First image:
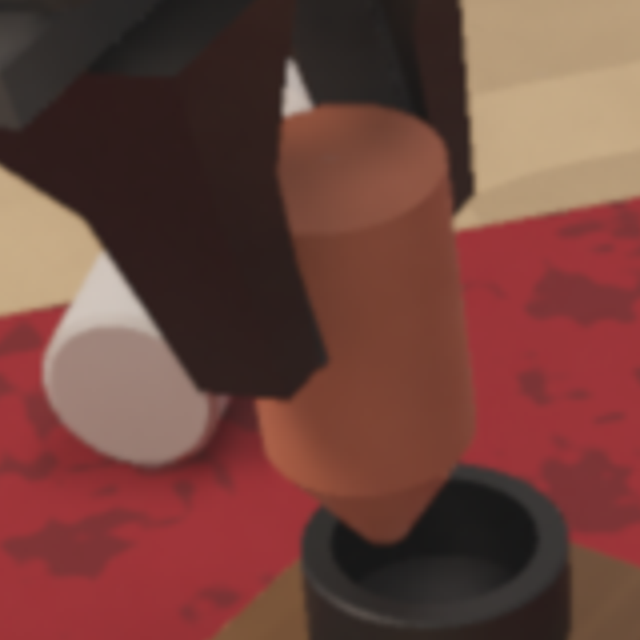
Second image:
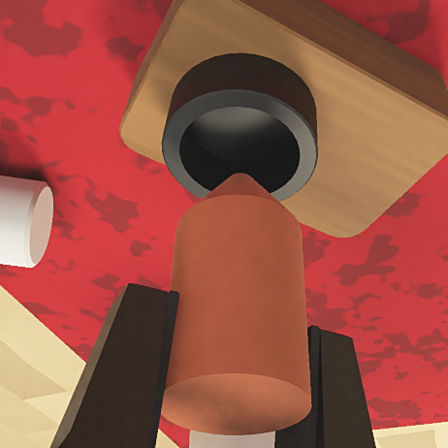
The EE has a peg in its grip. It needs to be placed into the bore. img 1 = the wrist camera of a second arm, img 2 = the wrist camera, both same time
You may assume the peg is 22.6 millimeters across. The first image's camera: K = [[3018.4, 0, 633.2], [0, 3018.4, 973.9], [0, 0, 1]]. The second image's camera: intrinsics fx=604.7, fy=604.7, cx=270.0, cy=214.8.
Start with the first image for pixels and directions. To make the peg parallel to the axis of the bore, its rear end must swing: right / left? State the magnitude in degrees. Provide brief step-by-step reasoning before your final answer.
Tip at (385, 528)
30 mm back along its center line: (351, 299)
If it were straight, that would be at (367, 291)
The difference has a component of 17.0 px left
At about 9.82 px/mm, that's 17.0 / 9.82 = 1.7 mm
Its rear end leans asin(1.7 / 30) = 3° that way, so its tip points right
So: right, 3°

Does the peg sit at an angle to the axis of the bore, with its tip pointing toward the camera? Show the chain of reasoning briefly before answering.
If it were straight, the peg would be seen about 53° from end-on
It's seen about 51° from end-on
Its rear end leans 53 - 51 = 2° toward the camera, so its tip points away from the camera
So: no

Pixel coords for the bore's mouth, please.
(434, 539)

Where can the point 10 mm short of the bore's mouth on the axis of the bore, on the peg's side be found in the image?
(430, 464)

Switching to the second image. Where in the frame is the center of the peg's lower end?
(240, 181)

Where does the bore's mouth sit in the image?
(239, 155)

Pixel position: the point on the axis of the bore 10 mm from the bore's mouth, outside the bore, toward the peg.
(236, 192)

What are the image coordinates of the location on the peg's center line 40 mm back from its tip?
(235, 373)

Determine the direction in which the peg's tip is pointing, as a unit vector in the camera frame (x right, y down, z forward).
[-0.01, -0.77, 0.64]

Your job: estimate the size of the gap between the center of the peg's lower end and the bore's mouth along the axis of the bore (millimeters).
1.5 mm

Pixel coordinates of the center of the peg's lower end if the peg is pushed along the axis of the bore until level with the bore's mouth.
(241, 176)

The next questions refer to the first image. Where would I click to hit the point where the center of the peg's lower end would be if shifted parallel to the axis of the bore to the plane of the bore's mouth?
(386, 539)
